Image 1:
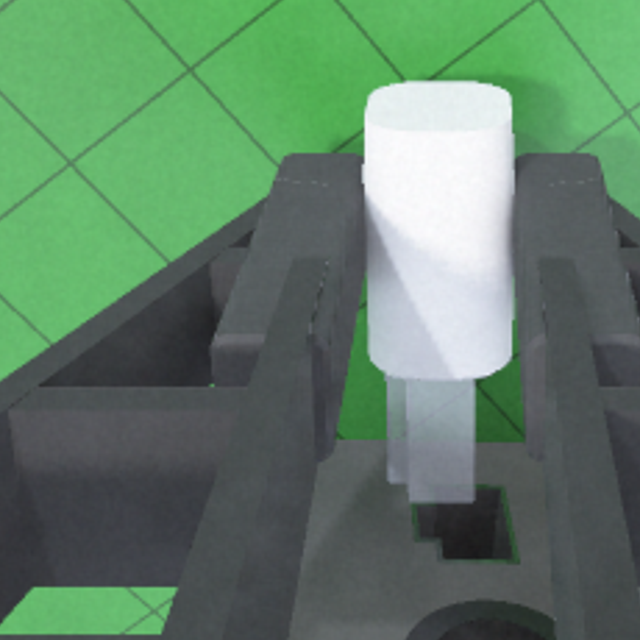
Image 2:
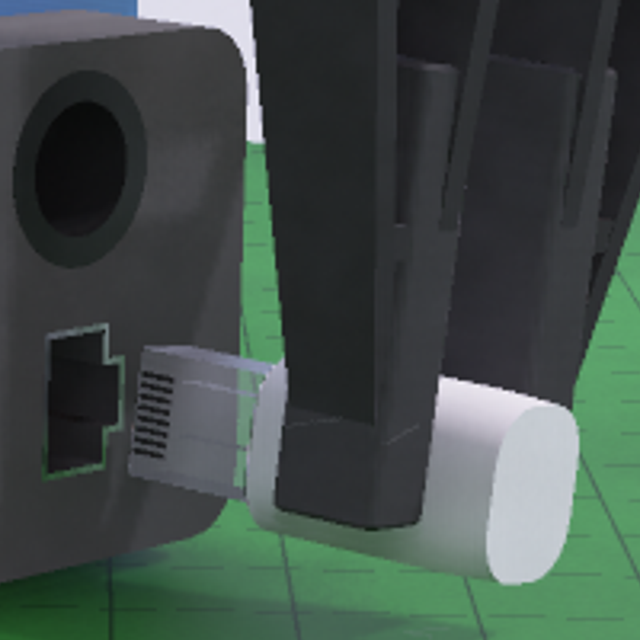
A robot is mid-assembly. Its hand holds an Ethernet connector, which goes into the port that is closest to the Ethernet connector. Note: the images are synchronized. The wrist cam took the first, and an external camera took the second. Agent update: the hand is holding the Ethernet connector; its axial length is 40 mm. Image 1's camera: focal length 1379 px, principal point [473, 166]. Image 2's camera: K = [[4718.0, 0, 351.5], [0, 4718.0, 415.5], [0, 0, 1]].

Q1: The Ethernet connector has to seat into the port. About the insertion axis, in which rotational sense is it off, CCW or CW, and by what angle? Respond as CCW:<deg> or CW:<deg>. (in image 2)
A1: CW:6.0
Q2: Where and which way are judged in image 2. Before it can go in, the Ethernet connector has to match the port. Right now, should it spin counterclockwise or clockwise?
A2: counterclockwise
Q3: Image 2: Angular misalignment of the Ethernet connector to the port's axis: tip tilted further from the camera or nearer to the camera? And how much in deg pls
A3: 5.5 deg nearer
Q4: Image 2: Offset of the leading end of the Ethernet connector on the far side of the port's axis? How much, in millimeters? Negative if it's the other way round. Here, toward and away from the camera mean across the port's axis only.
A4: 3.7
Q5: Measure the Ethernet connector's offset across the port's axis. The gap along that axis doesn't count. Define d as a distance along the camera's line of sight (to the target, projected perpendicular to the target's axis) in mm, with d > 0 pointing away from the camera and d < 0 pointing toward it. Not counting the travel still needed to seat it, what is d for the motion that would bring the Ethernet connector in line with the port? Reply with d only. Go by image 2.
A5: -3.7
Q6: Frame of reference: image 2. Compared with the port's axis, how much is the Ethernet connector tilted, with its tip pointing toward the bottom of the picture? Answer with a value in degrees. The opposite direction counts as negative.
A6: -1.0
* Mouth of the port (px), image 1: [472, 522]
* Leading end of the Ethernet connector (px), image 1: [442, 471]
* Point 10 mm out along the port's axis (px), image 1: [481, 443]
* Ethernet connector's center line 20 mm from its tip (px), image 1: [440, 299]
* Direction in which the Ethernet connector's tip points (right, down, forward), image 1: [0.00, 0.94, 0.35]
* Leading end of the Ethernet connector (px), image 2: [155, 409]
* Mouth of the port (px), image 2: [75, 401]
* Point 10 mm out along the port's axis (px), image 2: [158, 418]
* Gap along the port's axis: 6.3 mm
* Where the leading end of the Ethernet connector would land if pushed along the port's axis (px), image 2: [103, 398]
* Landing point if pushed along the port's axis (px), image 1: [437, 521]
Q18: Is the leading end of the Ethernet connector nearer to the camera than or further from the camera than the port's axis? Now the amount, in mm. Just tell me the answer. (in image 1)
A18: 0.4 mm nearer
